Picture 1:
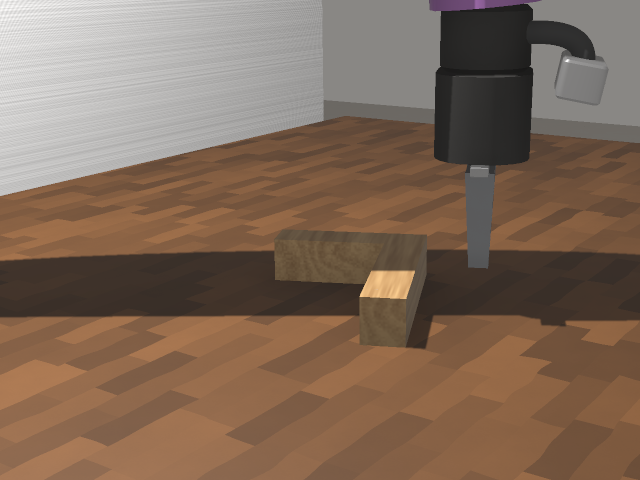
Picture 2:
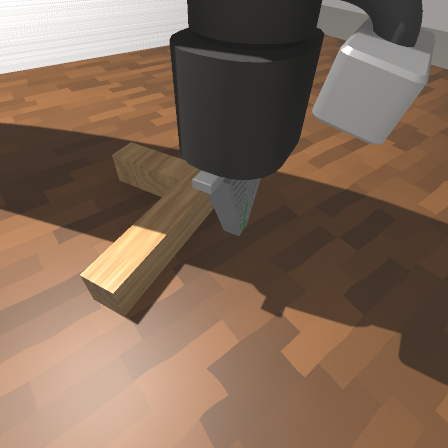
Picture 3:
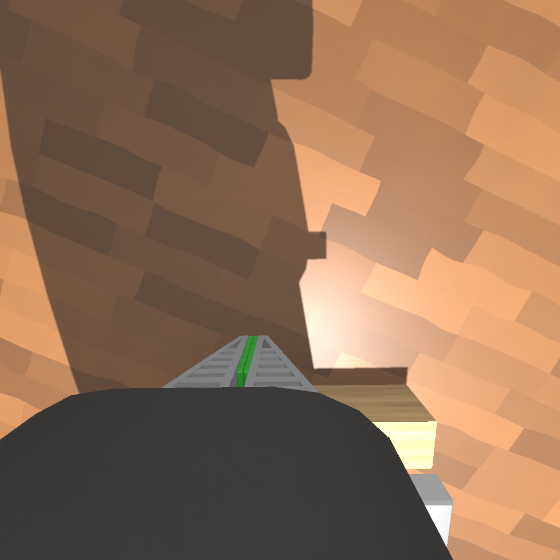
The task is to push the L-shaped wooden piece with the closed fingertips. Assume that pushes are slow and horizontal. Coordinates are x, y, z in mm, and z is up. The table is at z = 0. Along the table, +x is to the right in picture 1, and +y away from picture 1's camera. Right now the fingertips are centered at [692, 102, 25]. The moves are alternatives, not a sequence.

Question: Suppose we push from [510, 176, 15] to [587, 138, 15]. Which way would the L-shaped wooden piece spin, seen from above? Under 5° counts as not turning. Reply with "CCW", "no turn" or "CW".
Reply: no turn

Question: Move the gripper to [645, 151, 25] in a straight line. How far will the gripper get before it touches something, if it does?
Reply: About 40 mm

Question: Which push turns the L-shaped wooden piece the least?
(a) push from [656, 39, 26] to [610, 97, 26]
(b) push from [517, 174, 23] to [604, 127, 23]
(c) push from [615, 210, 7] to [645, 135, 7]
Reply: (b)

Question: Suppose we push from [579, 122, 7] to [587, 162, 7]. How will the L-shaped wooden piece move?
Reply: It slides, and turns clockwise by about 15° (seen from above).
